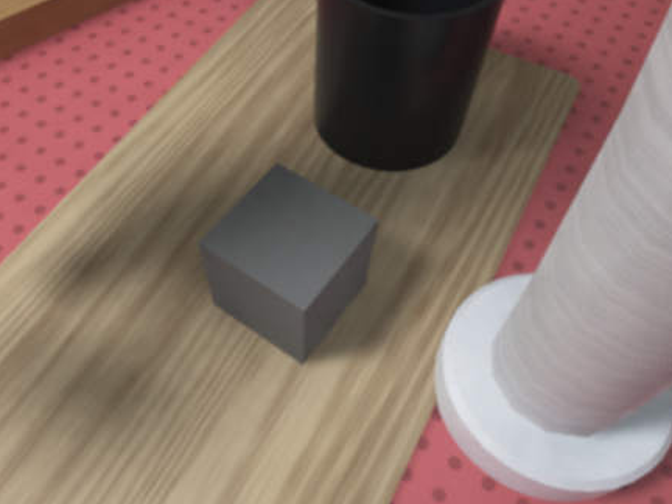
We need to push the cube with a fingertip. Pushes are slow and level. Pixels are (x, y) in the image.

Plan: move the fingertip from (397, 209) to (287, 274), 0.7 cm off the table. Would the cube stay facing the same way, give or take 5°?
No

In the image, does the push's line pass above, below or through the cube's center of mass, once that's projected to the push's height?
Above it

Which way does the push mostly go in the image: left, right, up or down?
left
